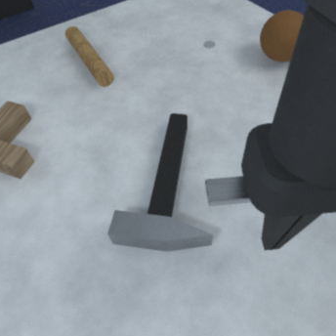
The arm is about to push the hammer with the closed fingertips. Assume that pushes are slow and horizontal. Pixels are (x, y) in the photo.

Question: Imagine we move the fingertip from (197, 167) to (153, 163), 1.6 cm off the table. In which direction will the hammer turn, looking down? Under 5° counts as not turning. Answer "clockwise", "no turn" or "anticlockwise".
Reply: anticlockwise
